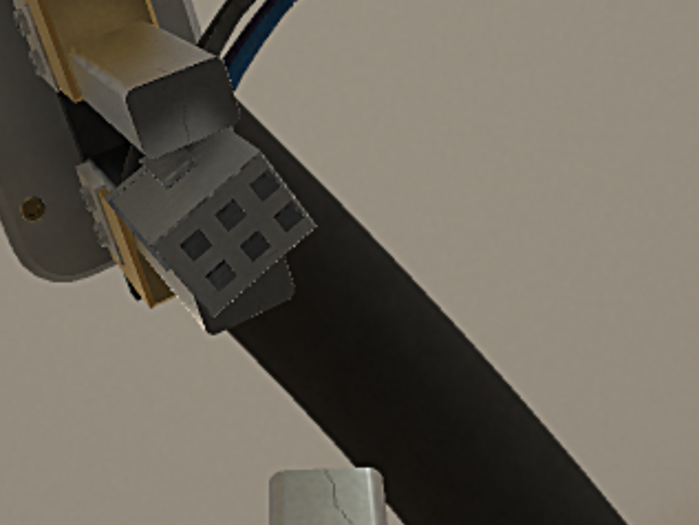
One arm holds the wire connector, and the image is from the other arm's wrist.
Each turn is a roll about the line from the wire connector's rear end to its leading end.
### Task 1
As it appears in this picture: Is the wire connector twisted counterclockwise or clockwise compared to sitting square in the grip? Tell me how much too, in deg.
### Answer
19° counterclockwise

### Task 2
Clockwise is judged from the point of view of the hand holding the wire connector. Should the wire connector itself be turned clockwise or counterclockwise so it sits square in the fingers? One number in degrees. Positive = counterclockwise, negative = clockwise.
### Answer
19
